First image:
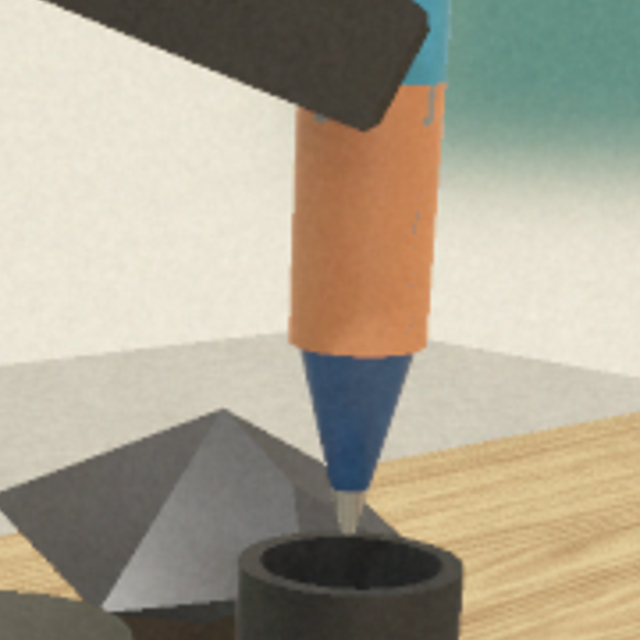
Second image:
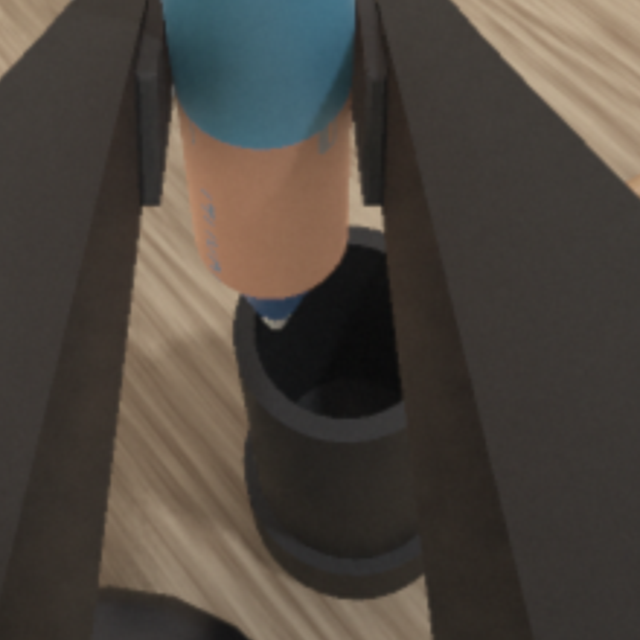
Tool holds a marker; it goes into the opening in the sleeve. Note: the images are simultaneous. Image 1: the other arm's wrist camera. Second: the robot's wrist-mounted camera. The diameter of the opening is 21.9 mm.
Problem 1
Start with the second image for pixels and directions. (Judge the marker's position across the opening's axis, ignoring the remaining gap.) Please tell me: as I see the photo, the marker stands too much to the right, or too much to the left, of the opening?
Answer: Too much to the left
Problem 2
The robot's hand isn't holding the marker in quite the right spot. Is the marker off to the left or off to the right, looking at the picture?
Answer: It's off to the left.
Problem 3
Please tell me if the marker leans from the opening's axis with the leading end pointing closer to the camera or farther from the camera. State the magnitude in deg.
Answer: 0.1 degrees farther
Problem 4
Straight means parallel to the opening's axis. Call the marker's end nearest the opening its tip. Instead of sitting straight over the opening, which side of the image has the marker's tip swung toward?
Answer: Left
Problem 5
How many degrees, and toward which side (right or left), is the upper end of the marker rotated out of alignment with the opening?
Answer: 2.1° to the right
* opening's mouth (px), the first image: [351, 561]
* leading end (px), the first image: [347, 532]
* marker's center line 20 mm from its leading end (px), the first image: [355, 370]
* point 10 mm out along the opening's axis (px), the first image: [355, 479]
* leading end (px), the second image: [276, 322]
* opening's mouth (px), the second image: [345, 327]
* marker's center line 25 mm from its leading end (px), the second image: [270, 218]
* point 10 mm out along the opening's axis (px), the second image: [343, 289]
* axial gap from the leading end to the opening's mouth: 1 mm
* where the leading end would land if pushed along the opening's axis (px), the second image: [277, 327]
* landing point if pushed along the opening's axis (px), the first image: [346, 542]
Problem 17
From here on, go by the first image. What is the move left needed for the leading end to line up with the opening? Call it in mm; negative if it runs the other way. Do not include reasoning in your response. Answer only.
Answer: -1
